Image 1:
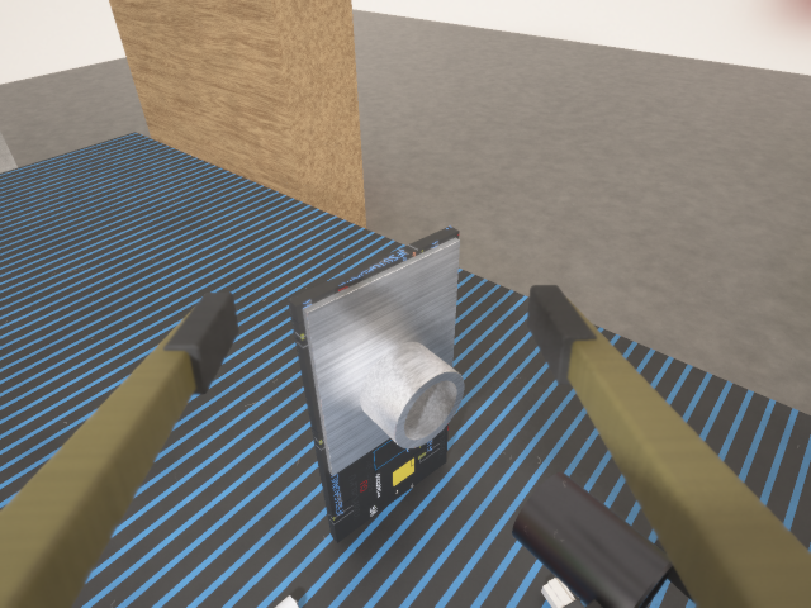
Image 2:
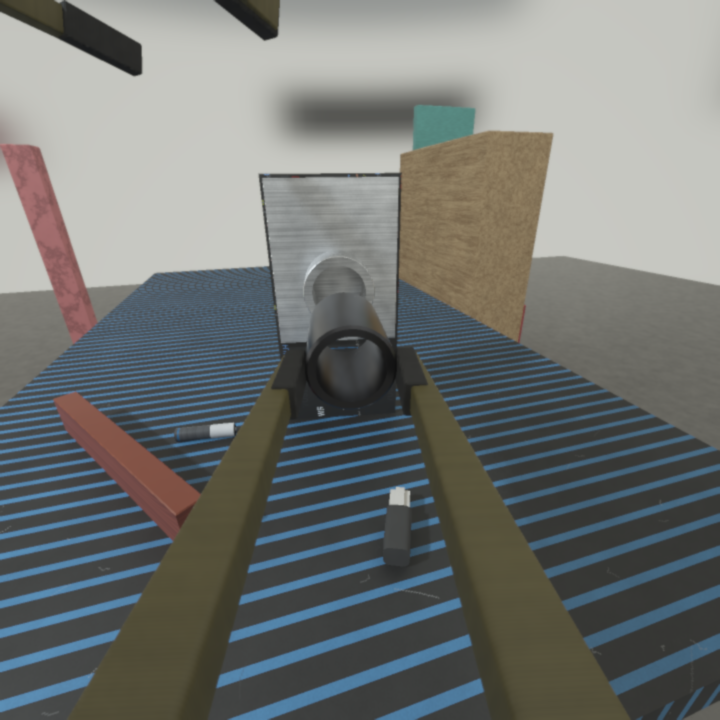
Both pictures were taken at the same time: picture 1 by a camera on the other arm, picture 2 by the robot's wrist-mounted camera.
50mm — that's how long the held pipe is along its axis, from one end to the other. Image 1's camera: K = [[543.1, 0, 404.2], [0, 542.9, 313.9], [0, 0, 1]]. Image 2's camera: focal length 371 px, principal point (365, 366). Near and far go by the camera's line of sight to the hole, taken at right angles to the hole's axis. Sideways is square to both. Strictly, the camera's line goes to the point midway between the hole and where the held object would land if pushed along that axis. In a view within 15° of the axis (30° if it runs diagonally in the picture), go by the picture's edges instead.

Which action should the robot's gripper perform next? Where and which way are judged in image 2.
It's lined up and straight, so push it straight in.
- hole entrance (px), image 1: (431, 410)
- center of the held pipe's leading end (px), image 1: (539, 504)
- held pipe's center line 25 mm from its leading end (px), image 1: (590, 548)
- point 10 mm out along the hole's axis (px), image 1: (445, 422)
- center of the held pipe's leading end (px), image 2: (344, 326)
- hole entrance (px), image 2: (339, 293)
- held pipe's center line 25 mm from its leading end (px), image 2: (347, 345)
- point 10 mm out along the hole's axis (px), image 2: (339, 296)
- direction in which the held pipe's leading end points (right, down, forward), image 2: [-0.10, -0.41, 0.90]
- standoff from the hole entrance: 68.1 mm
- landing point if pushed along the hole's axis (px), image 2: (338, 293)
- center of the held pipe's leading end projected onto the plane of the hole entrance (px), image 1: (430, 411)
